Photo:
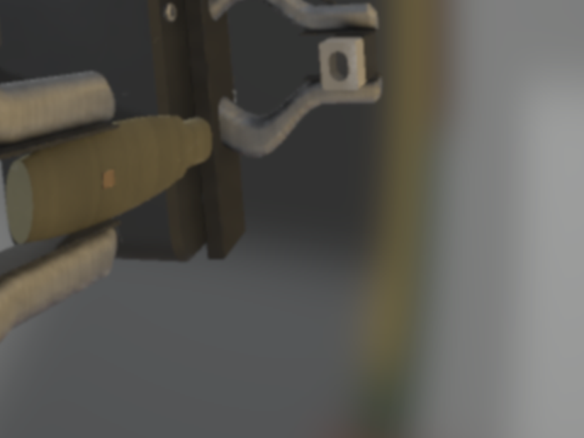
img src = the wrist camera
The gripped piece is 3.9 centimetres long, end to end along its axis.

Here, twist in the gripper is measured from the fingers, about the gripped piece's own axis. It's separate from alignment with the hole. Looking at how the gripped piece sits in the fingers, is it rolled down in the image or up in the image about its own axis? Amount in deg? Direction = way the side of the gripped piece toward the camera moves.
0.0 deg

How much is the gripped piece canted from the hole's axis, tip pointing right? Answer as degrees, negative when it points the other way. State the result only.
5.1

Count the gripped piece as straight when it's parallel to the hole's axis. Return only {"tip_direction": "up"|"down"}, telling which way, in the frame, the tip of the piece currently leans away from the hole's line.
{"tip_direction": "down"}

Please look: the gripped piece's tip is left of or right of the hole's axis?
Left

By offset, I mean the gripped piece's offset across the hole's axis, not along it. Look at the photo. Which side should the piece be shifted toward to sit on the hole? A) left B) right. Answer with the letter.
B

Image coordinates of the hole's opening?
(338, 66)

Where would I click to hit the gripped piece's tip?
(199, 139)

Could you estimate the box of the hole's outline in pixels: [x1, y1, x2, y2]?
[328, 51, 348, 81]

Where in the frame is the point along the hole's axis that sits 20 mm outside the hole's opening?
(314, 82)

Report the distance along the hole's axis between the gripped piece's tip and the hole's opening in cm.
6.54 cm

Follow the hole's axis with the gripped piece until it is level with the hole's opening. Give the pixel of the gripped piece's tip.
(317, 67)

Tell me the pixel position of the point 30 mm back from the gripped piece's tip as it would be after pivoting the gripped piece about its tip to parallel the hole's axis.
(91, 206)

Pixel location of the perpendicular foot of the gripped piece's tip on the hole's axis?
(229, 139)
